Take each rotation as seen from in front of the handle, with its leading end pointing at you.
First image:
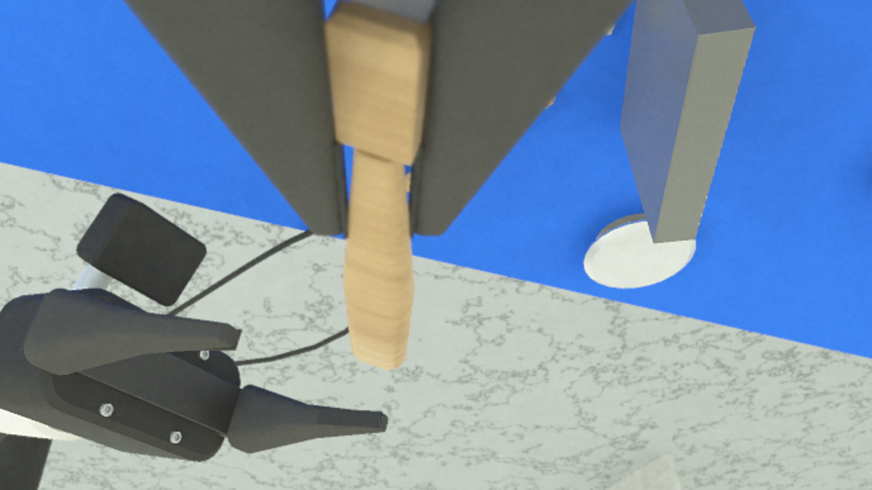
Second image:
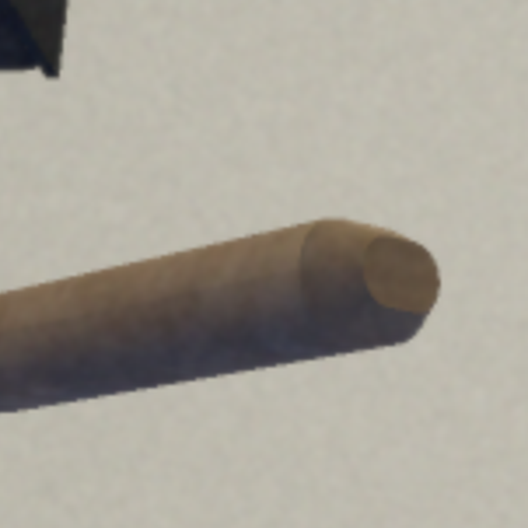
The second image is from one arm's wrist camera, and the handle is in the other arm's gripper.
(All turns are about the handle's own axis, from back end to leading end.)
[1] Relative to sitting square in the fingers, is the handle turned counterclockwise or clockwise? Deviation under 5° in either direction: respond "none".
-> Counterclockwise
